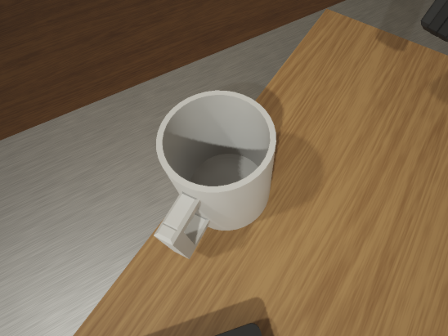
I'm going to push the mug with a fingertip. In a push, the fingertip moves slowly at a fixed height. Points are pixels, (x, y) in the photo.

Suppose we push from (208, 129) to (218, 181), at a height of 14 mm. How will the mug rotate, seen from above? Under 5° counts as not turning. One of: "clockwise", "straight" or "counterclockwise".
straight
